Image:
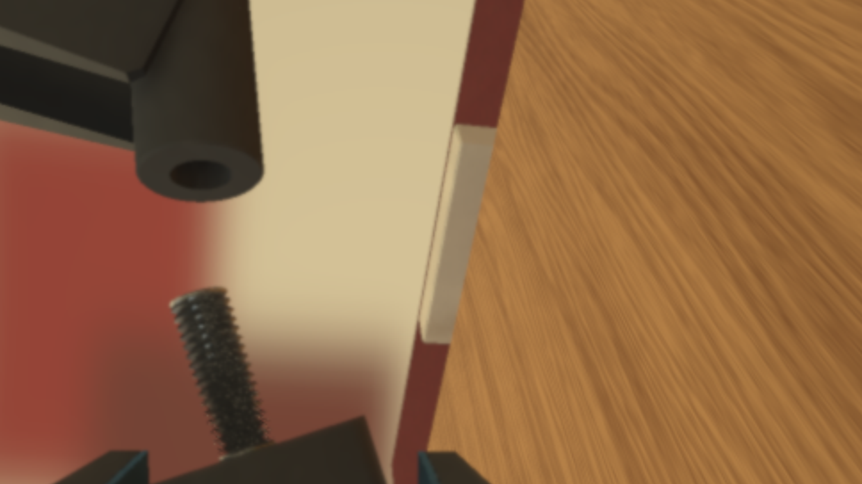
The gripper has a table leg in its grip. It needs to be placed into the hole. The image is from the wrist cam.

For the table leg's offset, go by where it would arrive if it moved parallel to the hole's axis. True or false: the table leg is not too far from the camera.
True
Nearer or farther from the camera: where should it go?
farther
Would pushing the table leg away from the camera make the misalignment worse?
No
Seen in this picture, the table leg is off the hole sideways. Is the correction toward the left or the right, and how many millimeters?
Toward the right, 1.5 mm
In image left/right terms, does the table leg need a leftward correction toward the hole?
No
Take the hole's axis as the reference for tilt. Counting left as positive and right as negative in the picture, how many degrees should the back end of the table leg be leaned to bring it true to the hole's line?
13°
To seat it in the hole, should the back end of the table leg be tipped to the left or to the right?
left
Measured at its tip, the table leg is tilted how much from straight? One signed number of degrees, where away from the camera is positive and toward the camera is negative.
-7°
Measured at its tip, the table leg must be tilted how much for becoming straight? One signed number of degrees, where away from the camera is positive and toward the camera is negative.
+7°
